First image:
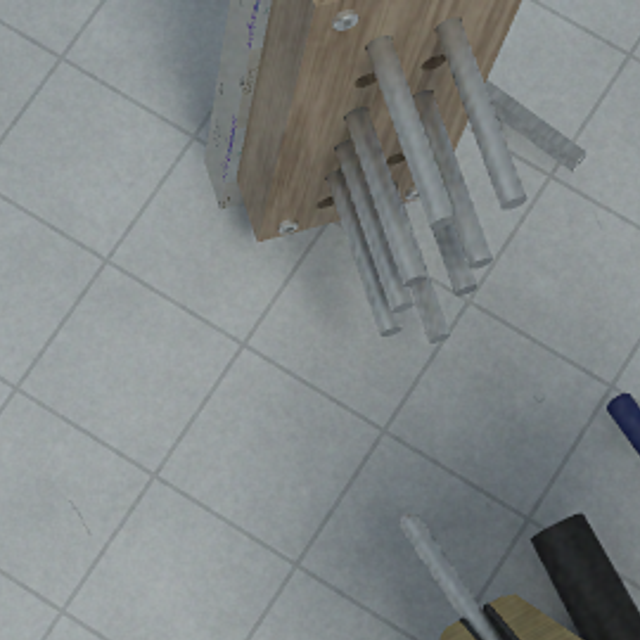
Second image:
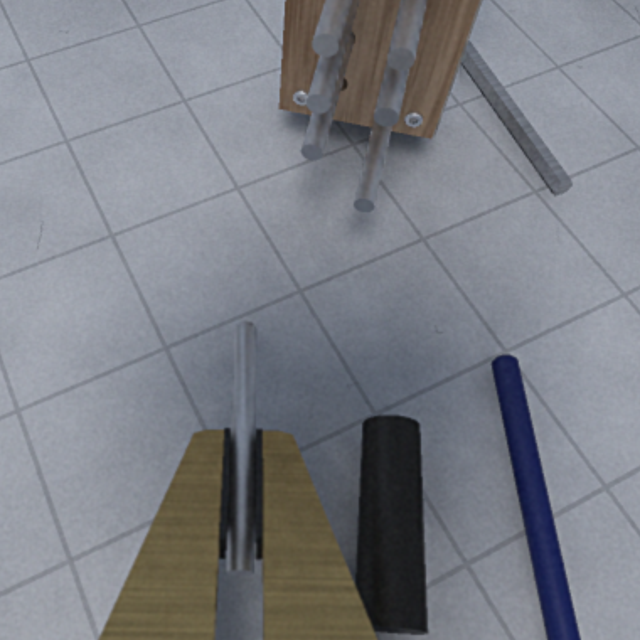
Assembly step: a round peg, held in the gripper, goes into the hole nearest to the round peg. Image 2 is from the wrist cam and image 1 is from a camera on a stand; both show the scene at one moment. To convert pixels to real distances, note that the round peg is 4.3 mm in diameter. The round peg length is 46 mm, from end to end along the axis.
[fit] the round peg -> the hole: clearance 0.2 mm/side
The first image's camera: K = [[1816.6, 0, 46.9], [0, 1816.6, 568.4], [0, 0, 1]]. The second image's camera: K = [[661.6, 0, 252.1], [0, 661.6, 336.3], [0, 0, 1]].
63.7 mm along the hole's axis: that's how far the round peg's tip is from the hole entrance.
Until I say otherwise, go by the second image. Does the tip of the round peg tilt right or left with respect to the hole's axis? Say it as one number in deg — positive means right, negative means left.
-13

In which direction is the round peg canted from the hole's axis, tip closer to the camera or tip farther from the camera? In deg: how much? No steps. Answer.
7 deg farther

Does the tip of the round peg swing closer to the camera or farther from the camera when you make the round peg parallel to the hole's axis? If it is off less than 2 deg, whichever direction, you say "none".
closer

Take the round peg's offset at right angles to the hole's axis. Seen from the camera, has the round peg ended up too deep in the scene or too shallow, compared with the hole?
Too deep

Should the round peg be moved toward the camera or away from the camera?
toward the camera
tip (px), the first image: [405, 514]
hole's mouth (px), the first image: [328, 202]
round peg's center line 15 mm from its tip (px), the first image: [449, 580]
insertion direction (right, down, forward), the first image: [-0.27, -0.93, 0.23]
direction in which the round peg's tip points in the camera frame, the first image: [-0.49, -0.82, 0.29]
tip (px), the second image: [245, 322]
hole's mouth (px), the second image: [337, 83]
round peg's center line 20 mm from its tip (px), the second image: [243, 419]
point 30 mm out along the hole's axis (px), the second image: [309, 183]
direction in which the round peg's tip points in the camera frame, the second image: [0.01, -0.85, 0.53]
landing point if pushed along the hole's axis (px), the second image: [316, 88]
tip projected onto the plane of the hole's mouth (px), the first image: [303, 214]
